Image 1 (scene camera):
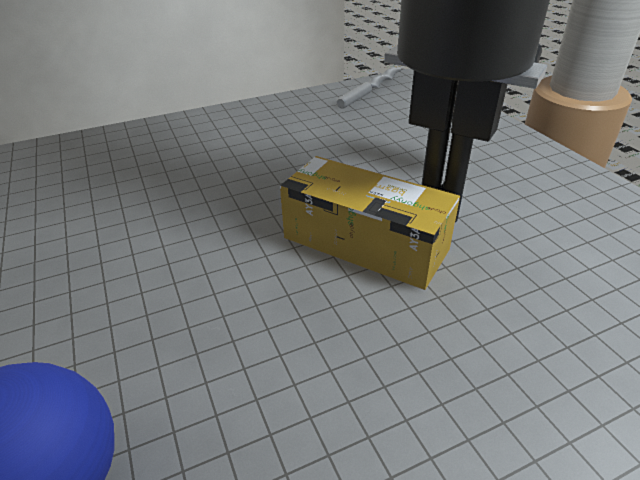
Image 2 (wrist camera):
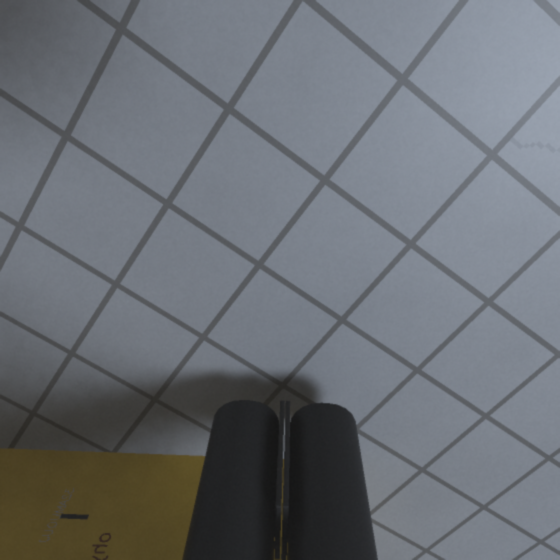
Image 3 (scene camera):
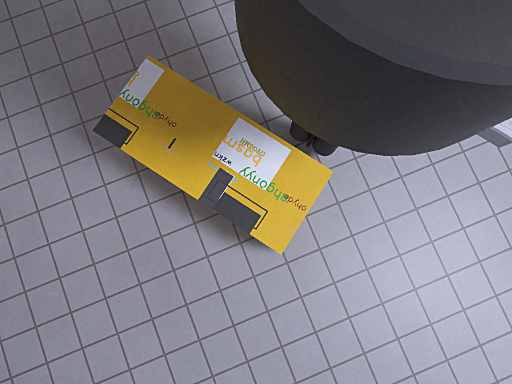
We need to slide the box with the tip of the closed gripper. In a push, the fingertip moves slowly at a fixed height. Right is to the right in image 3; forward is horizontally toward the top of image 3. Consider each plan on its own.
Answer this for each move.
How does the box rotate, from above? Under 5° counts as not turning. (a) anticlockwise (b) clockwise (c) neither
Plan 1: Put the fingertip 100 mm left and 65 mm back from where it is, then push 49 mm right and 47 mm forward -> c
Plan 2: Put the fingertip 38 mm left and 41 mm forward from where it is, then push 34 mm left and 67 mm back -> a
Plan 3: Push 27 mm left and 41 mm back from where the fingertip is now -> b
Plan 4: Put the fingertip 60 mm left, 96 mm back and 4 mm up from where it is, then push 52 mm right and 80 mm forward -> a
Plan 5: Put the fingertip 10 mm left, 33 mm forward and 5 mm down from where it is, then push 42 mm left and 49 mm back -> c
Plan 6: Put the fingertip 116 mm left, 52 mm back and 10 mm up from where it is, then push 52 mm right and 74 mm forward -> b
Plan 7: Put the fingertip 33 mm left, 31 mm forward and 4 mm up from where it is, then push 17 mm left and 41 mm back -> c
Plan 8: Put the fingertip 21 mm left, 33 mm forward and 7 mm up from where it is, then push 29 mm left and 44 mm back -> c
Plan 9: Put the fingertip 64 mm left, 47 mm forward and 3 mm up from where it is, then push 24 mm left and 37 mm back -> a
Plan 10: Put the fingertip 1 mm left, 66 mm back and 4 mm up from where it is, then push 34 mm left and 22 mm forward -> b
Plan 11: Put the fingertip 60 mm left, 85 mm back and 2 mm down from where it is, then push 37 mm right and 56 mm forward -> a
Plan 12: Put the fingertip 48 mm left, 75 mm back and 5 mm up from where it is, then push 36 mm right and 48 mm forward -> a
